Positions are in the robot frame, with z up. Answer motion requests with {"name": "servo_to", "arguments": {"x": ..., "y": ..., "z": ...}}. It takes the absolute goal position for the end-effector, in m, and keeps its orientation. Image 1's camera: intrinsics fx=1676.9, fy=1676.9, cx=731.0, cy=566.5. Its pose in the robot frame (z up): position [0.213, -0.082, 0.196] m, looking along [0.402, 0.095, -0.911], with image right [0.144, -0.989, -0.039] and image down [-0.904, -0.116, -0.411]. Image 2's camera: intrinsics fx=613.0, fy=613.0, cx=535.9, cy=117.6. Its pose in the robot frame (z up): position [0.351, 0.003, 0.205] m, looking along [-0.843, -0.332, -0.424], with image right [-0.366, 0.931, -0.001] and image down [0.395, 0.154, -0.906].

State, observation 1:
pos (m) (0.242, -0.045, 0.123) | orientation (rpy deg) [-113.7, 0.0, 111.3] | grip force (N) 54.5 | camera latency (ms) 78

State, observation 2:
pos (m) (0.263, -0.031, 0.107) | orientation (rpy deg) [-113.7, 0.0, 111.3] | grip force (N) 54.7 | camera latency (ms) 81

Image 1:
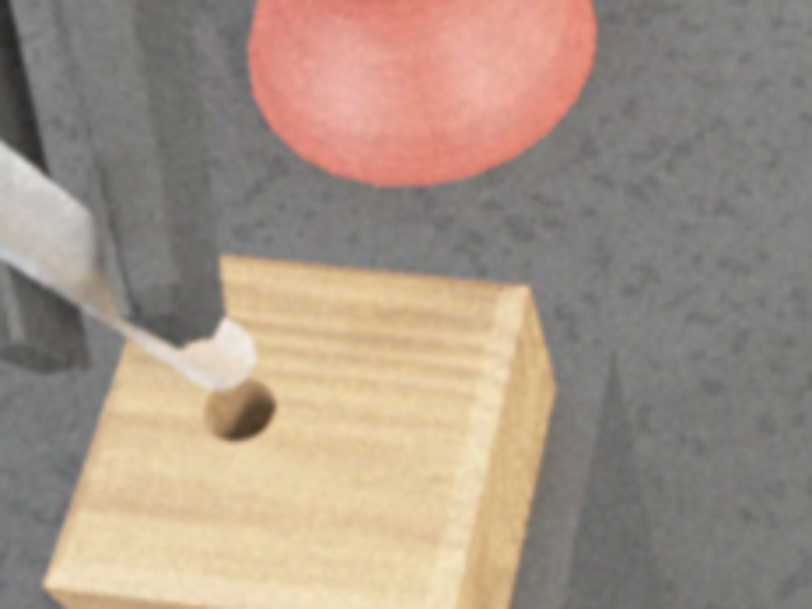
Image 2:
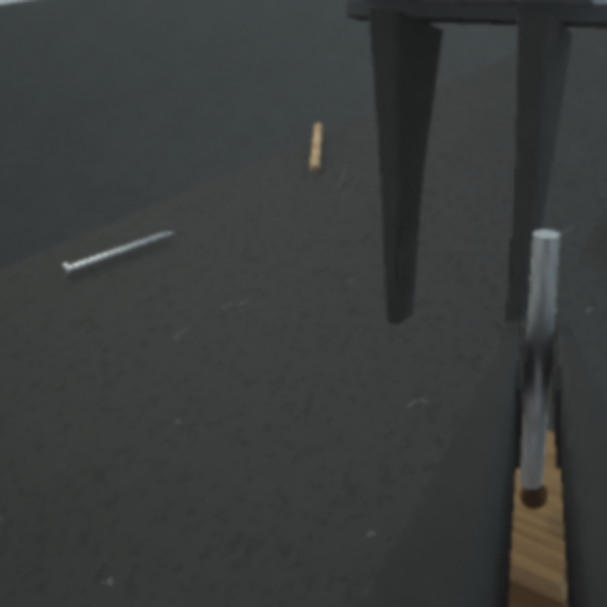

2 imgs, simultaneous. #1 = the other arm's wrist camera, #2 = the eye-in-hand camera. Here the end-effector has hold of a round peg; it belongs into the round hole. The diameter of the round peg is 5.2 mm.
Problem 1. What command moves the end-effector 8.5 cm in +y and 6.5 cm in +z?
{"name": "servo_to", "arguments": {"x": 0.263, "y": 0.054, "z": 0.172}}
